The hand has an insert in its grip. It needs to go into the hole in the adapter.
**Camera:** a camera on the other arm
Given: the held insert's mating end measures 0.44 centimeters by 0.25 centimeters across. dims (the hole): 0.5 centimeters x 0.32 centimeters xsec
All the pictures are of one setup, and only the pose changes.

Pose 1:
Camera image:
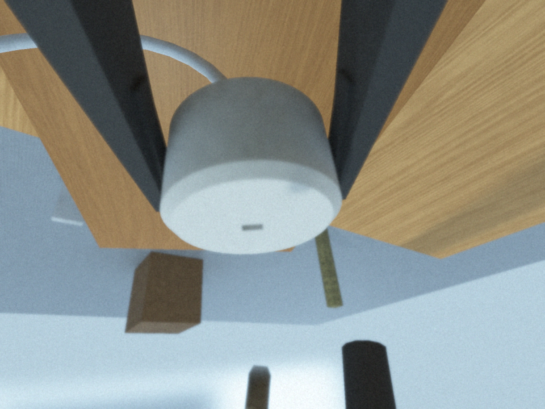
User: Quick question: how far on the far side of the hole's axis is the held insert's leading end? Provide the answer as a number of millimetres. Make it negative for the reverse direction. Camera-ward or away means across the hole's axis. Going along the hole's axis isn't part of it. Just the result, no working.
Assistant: +4.0

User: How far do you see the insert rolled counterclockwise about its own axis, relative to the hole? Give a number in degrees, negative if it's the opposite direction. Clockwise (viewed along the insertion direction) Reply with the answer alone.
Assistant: -2

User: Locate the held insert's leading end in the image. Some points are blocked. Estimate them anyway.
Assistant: (260, 366)

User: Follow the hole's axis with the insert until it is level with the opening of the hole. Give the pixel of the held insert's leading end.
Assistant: (252, 234)

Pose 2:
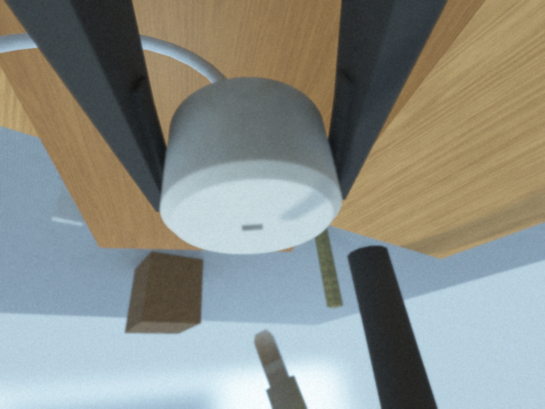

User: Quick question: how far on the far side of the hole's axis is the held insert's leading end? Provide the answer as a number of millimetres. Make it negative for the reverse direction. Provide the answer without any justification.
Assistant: +10.8

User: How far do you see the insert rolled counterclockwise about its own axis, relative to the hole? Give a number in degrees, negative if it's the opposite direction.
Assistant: +12

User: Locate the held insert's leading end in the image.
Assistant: (261, 332)

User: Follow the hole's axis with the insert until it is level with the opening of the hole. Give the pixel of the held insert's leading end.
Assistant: (255, 245)

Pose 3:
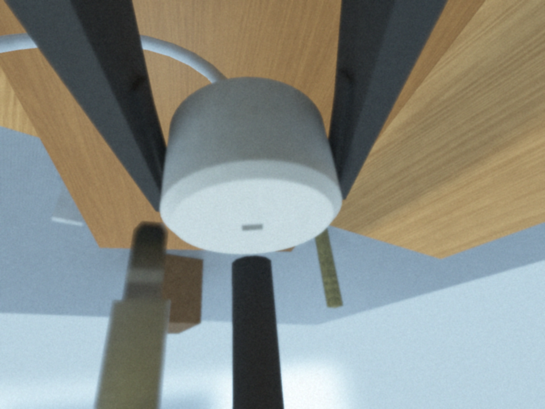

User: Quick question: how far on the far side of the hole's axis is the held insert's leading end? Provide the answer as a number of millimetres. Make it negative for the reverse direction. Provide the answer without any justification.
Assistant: -21.6

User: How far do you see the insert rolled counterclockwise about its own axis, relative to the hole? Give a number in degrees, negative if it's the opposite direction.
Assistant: -19

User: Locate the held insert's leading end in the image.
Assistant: (152, 224)

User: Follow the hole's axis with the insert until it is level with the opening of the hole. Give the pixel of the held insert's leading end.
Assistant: (159, 169)

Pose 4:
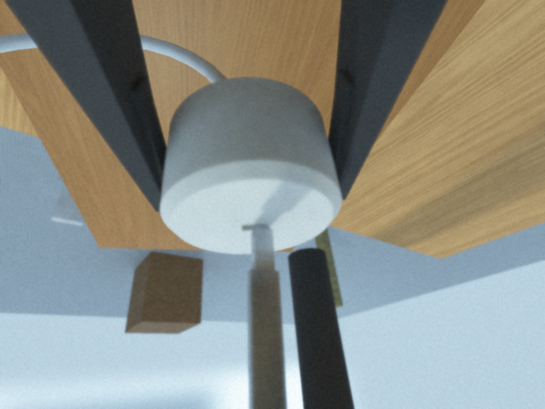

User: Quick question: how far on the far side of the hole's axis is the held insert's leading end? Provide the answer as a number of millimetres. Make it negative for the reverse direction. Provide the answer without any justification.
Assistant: -0.9

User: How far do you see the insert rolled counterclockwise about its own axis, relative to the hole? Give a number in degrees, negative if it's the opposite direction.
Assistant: -19

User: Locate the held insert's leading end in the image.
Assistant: (261, 225)

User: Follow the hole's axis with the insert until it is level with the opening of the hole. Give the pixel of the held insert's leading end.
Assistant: (261, 225)

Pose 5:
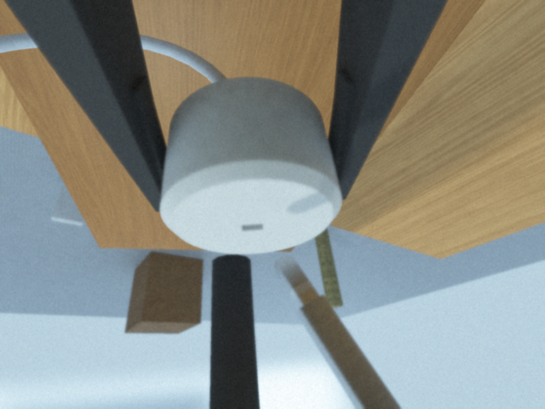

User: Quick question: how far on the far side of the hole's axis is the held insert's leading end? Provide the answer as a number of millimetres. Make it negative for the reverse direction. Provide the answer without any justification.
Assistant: -1.0

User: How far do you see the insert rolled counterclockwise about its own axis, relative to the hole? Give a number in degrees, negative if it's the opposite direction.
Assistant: -18

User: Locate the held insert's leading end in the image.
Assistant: (280, 258)

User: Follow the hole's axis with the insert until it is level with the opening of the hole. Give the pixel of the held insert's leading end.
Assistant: (276, 223)

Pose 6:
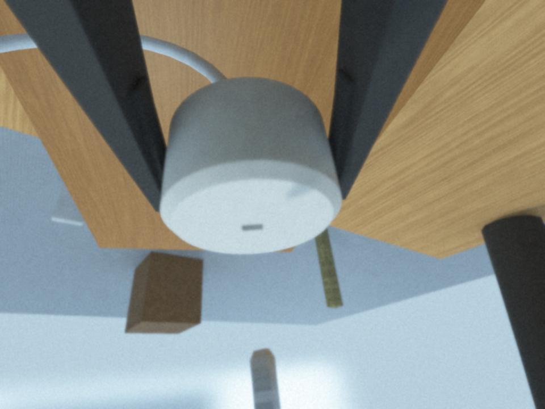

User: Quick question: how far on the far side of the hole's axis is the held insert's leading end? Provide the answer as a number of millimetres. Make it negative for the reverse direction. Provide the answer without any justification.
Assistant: +3.6

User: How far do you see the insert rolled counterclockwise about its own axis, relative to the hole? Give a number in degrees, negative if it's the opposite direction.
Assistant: +34

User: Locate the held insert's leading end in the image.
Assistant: (261, 349)

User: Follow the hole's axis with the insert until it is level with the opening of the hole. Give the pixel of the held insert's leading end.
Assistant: (254, 233)

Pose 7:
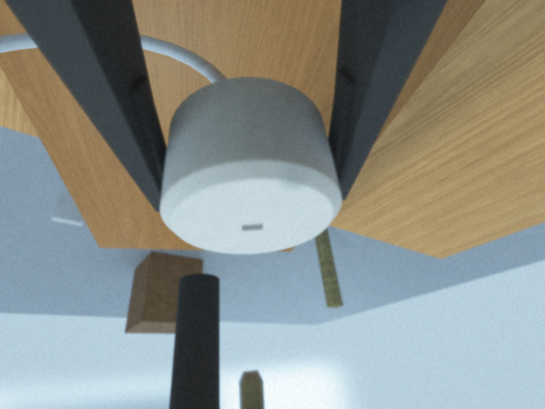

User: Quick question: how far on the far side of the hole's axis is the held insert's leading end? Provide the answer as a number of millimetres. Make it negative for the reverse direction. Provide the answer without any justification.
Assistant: +2.3

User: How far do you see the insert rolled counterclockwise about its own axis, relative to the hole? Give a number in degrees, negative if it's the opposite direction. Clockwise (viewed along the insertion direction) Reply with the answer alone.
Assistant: -12

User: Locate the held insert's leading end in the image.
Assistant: (250, 371)

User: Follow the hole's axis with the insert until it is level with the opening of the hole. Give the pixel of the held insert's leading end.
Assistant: (244, 232)

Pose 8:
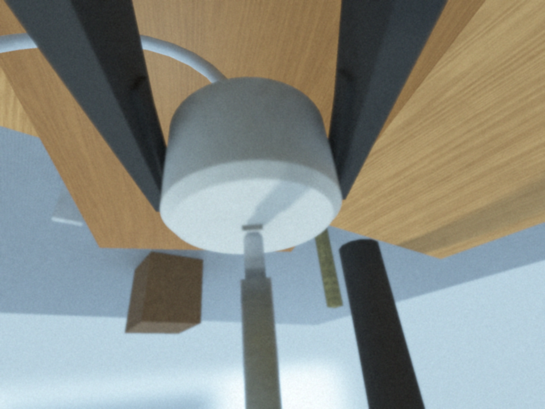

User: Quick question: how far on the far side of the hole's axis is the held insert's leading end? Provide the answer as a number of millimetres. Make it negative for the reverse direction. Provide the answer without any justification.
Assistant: 0.0

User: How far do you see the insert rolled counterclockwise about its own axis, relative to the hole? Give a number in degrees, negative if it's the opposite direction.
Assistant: 0

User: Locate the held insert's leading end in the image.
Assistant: (252, 233)

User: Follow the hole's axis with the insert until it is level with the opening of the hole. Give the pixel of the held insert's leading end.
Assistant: (252, 227)
